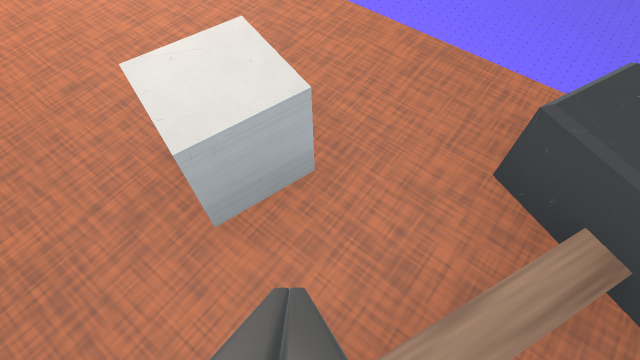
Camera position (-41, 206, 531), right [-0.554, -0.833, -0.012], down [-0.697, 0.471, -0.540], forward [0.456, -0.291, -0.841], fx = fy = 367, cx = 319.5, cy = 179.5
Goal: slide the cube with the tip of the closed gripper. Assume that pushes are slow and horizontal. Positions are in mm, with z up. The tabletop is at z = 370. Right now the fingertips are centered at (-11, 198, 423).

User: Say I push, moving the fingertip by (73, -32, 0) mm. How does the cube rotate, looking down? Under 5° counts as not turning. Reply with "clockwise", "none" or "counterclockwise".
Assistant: counterclockwise

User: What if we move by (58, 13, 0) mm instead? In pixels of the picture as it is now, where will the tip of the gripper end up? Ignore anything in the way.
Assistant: (175, 178)

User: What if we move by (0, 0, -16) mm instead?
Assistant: (293, 308)

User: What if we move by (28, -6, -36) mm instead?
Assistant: (274, 255)

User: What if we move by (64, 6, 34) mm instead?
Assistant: (147, 90)

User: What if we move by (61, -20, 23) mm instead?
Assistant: (241, 87)

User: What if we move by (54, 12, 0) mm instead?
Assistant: (180, 184)
